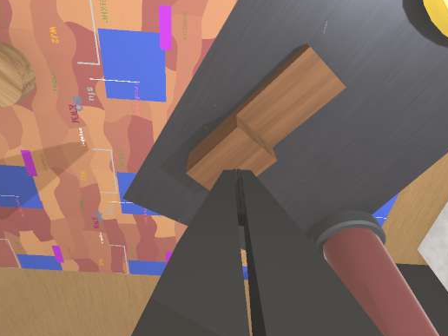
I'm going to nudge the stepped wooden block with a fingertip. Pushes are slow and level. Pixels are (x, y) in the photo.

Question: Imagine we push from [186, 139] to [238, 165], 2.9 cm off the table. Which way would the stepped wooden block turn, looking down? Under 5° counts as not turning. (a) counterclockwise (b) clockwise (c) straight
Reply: a

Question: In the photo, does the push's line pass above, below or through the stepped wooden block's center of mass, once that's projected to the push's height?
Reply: Below it

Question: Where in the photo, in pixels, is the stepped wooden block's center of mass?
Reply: [246, 139]

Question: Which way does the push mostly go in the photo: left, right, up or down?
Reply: right
